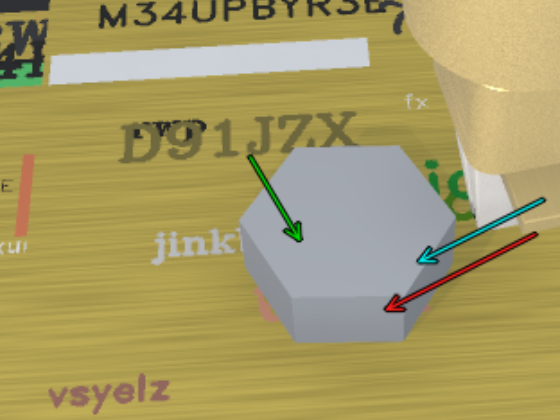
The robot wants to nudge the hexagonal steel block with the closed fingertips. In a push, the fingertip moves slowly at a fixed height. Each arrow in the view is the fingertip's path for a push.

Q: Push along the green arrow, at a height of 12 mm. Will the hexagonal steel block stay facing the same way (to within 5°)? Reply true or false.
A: false
